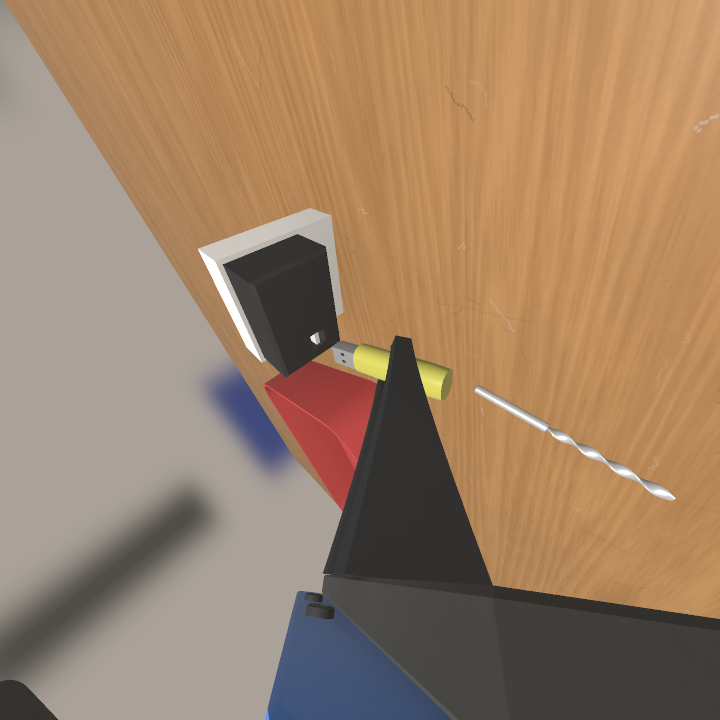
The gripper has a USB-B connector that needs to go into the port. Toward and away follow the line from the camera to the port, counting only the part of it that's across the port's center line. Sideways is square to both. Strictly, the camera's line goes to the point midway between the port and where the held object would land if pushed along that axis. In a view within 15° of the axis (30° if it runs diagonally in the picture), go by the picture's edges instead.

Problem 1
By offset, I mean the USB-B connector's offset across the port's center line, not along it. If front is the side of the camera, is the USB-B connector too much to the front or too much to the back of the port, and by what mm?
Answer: Too much to the front, 2.2 mm.
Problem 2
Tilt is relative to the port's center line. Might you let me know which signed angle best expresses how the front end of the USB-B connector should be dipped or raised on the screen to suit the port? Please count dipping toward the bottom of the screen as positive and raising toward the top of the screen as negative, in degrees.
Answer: -14°
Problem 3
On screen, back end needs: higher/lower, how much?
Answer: Lower, 14°
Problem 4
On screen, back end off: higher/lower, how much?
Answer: Higher, 14°
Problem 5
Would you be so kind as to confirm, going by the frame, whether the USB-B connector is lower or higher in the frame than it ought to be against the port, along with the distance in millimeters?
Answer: Higher, 1.4 mm
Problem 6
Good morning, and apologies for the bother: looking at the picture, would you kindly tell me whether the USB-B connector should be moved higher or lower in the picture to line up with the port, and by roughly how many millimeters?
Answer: Lower, by 1.4 mm
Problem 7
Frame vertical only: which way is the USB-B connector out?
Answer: Toward the top
